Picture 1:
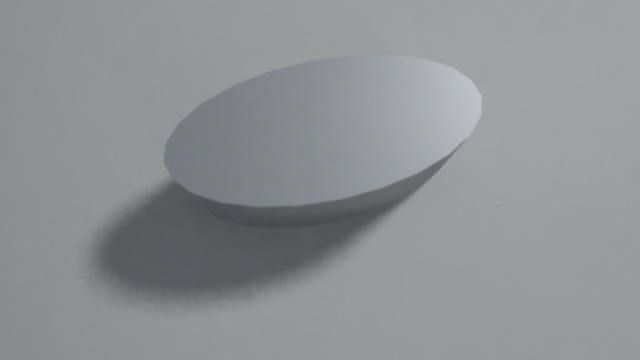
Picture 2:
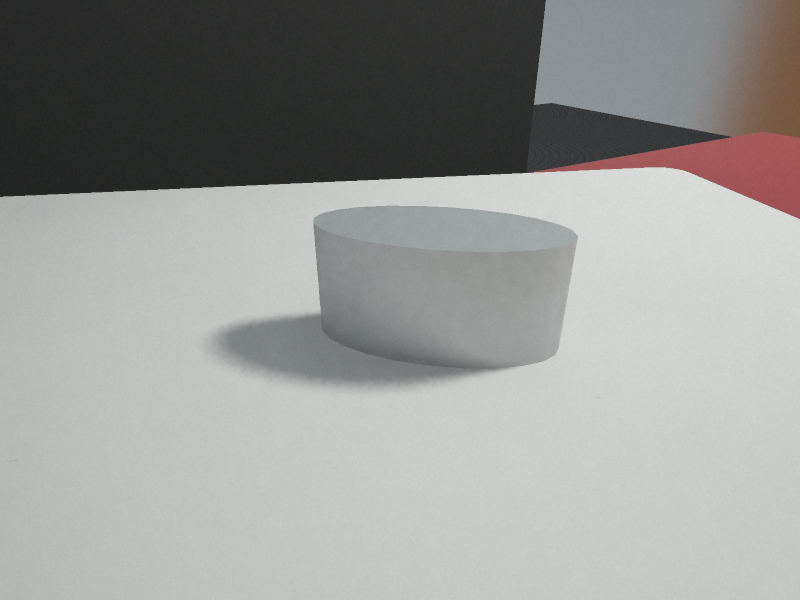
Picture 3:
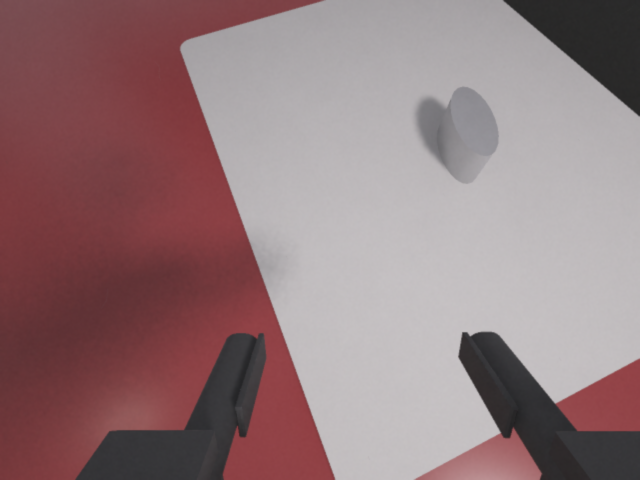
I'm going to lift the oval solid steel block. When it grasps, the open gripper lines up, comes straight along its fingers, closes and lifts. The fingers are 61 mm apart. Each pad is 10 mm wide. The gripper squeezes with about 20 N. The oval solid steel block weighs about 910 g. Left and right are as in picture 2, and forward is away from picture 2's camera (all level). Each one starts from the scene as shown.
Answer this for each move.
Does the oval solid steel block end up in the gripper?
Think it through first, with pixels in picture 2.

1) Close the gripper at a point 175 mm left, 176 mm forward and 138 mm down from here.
Open fingertips: (430, 316) and (459, 240)
Their height above the table: 26 mm
Way in: clear.
The fingers overlap it by 28 mm from their tips.
Width at the pads: 39 mm
Once gripped, the pads press on it head-on.
Weight: about 910 g
Center of mass: (438, 283)
The pads can hold that.
Answer: Yes

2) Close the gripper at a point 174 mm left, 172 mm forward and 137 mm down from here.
Open fingertips: (435, 320) and (464, 241)
Their height above the table: 27 mm
Way in: clear.
The fingers overlap it by 27 mm from their tips.
Width at the pads: 39 mm
Once gripped, the pads press on it head-on.
Weight: about 910 g
Center of mass: (438, 283)
The pads can hold that.
Answer: Yes
